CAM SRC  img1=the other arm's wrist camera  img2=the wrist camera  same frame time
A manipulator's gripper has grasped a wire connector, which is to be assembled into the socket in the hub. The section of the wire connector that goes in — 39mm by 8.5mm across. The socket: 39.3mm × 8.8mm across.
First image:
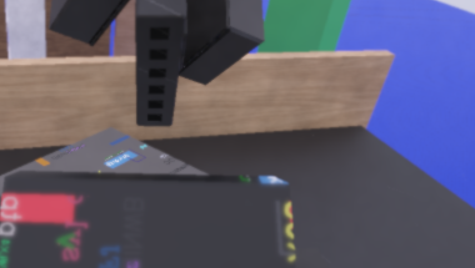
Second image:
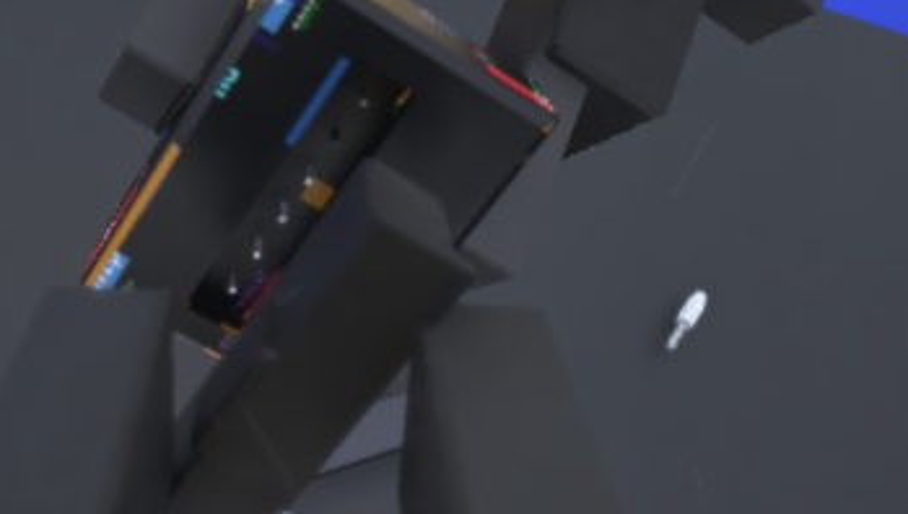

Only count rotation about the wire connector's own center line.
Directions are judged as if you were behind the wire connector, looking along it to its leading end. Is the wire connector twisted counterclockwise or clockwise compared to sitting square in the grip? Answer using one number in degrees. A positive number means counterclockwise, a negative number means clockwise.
-30
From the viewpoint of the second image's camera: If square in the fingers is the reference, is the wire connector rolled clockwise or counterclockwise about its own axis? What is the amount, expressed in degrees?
clockwise, 30 deg
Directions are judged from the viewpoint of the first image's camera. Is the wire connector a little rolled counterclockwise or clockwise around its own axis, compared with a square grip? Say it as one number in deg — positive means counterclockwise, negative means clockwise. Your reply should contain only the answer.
30
